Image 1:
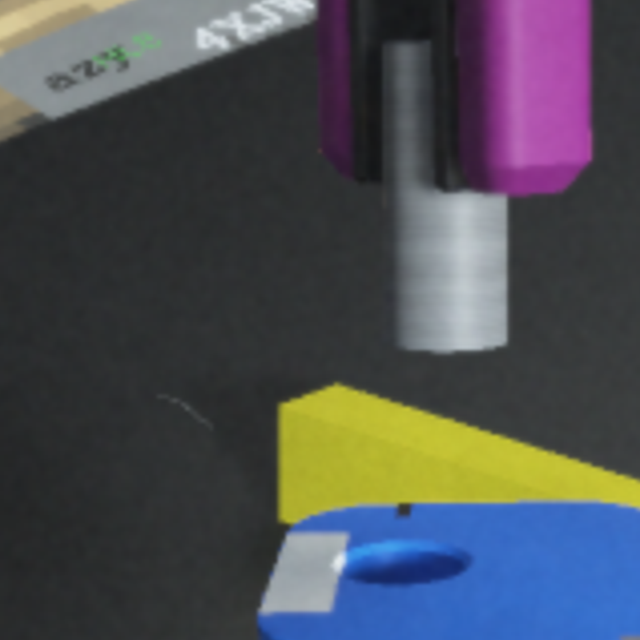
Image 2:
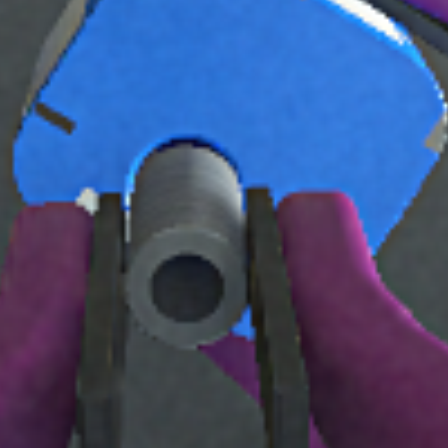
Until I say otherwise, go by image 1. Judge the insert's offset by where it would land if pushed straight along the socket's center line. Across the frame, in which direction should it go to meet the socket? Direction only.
left

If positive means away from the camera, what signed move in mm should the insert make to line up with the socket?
-2.2 mm

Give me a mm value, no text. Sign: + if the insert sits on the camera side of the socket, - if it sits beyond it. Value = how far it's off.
-2.2
